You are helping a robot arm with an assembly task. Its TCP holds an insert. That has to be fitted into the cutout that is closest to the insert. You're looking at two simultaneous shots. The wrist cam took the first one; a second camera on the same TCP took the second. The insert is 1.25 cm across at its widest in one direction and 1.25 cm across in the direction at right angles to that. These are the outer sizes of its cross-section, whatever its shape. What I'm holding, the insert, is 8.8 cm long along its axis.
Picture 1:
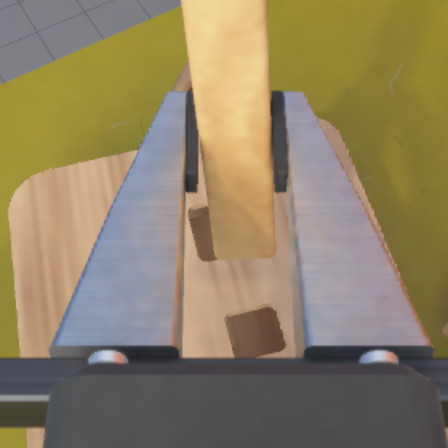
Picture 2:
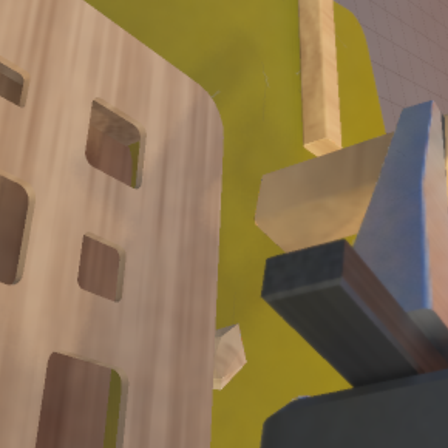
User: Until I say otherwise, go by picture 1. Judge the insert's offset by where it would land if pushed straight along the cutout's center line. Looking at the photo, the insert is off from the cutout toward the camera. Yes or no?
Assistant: Yes
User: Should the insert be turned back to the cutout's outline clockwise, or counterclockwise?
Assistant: counterclockwise
